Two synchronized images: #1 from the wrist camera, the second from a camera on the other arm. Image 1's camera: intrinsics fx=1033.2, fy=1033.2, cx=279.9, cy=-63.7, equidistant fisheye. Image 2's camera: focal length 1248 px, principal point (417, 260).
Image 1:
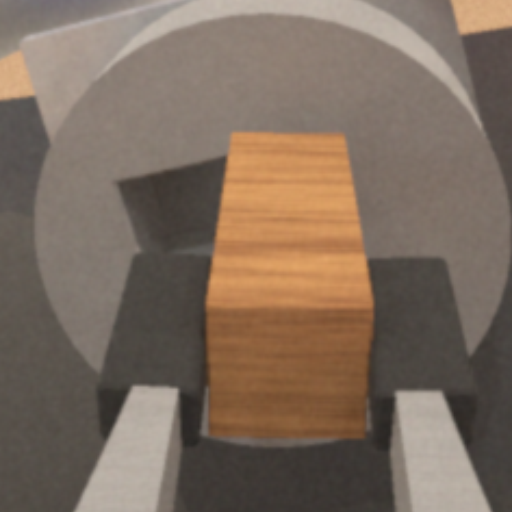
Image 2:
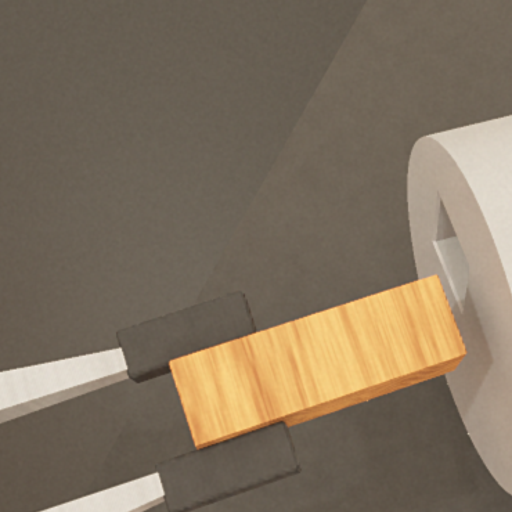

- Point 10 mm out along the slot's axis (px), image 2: (408, 264)
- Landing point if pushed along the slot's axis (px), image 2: (482, 313)
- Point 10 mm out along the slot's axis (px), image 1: (178, 247)
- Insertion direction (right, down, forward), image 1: [0.05, -0.12, 0.99]

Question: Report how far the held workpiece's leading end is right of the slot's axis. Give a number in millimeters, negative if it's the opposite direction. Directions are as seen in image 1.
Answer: 15

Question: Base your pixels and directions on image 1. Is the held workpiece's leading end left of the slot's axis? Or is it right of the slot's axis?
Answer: Right

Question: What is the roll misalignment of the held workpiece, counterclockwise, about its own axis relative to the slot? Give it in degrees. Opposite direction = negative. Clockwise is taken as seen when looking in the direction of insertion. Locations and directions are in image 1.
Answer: -16

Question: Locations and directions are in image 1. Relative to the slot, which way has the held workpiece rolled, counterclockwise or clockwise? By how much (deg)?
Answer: 16° clockwise
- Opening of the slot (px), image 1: (187, 224)
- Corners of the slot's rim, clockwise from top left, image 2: (438, 193), (468, 265), (461, 311), (433, 242)
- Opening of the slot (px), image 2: (450, 253)
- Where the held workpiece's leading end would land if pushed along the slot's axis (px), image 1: (289, 167)
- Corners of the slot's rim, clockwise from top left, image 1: (116, 184), (226, 159), (258, 262), (150, 285)

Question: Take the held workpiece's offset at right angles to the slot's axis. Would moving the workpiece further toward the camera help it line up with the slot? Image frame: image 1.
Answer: No

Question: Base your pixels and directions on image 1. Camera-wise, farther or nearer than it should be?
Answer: Nearer
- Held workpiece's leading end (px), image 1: (287, 184)
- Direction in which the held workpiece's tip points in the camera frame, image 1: [0.00, -0.14, 0.99]
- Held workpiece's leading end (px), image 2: (446, 323)
